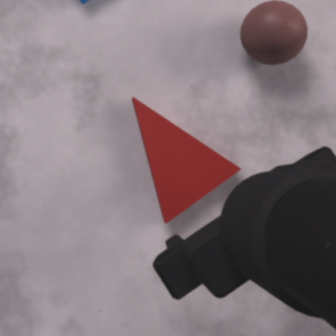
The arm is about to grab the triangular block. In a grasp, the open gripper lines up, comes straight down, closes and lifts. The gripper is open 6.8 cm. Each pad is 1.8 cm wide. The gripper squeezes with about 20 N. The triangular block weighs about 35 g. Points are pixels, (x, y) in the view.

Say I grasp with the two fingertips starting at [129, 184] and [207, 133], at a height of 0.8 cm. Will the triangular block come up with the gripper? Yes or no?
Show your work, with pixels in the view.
Way in: clear.
The fingers overlap it by 0.6 cm from their tips.
Width at the pads: 4.4 cm
Once gripped, the pads press on it about 20° from head-on.
Weight: about 35 g
Center of mass: [178, 162], 0.6 cm horizontally from the middle of where it's gripped
The pads can hold that.
Answer: Yes
